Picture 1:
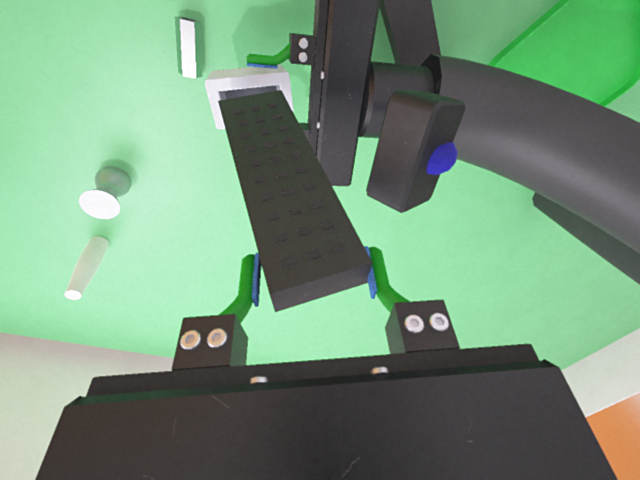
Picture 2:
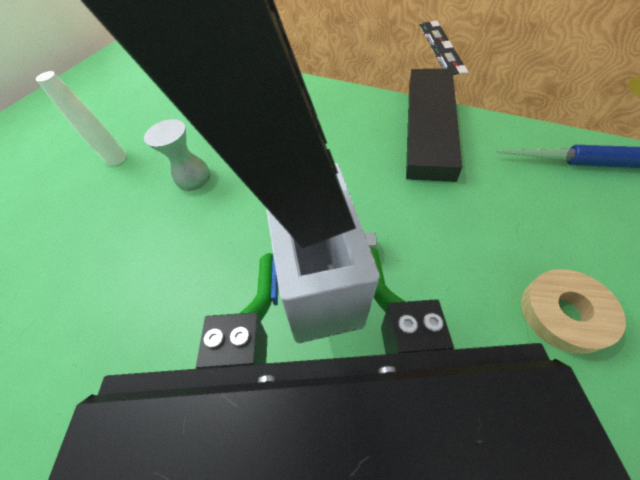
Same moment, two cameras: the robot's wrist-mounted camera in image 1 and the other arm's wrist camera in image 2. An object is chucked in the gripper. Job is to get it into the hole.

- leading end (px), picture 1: [252, 107]
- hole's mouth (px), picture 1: [252, 101]
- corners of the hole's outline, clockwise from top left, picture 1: [218, 91], [279, 85], [283, 111], [224, 117]
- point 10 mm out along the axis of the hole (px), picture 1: [252, 104]
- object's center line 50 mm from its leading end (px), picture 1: [270, 154]
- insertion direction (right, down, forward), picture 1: [-0.21, -0.58, 0.79]
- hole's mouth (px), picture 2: [313, 219]
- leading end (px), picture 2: [311, 183]
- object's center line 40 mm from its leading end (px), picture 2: [245, 60]
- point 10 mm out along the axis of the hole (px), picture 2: [312, 200]
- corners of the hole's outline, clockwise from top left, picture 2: [281, 183], [324, 176], [352, 264], [300, 274]
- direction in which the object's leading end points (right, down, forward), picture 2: [0.26, 0.38, 0.89]
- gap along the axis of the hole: 18 mm
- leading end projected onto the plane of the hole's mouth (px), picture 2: [314, 219]
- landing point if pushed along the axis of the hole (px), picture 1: [252, 101]
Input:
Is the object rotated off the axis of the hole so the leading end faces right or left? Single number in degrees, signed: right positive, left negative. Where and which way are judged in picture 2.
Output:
15
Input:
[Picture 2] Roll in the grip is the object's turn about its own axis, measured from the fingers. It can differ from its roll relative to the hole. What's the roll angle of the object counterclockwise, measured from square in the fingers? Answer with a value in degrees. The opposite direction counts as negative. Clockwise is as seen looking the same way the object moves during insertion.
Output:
0
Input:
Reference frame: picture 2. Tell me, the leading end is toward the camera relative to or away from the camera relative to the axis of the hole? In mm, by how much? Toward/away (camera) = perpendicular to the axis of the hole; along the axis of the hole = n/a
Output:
0 mm
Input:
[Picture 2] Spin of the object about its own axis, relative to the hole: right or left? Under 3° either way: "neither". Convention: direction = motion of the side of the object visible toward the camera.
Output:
neither
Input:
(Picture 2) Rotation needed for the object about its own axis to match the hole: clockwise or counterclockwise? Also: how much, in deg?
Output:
clockwise, 1°
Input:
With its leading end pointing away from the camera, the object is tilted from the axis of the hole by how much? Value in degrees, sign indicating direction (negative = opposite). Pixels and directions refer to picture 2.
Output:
10
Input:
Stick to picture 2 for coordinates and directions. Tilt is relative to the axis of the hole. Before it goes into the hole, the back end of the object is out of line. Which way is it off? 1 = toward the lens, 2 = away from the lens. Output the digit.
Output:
1
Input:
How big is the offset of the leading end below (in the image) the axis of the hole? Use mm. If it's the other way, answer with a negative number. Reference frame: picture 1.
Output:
0
